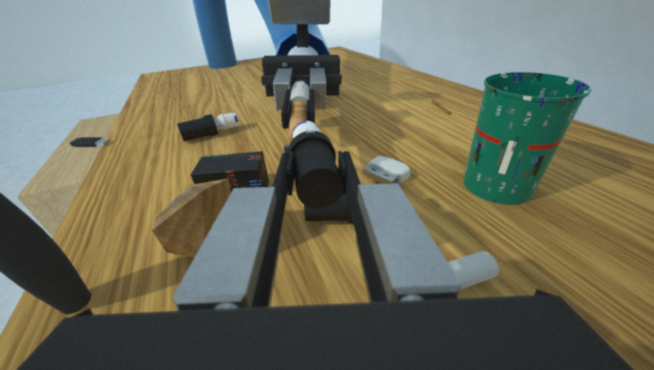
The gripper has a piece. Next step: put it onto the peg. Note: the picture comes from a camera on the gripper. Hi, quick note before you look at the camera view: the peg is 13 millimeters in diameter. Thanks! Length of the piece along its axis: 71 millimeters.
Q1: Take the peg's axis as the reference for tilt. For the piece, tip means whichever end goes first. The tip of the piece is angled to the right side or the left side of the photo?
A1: It is angled to the left side.
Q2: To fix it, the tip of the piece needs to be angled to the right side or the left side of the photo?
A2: It needs to be angled to the right side.
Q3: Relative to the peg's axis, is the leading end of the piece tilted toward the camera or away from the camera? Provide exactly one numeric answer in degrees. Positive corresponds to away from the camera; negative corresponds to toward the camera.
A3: +5
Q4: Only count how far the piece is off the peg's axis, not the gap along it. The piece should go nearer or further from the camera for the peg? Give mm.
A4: Further, 3.7 mm.
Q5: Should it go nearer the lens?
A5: No
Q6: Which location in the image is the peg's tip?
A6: (297, 137)
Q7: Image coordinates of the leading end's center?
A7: (306, 134)
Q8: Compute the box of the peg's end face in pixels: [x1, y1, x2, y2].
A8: [290, 131, 303, 143]
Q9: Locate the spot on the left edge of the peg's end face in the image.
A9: (290, 136)
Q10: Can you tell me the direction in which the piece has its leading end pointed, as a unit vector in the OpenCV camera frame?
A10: [-0.16, -0.53, 0.84]
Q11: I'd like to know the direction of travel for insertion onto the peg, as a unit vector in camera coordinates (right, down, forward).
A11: [-0.05, -0.60, 0.80]
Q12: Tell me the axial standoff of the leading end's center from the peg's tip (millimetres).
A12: 1.4 mm
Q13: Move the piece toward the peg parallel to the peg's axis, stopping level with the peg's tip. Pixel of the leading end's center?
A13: (306, 133)
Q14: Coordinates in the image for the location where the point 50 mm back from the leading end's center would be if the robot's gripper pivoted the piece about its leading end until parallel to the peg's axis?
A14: (305, 175)
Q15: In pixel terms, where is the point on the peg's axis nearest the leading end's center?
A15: (297, 138)
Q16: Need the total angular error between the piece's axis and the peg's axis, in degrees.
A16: 8 degrees
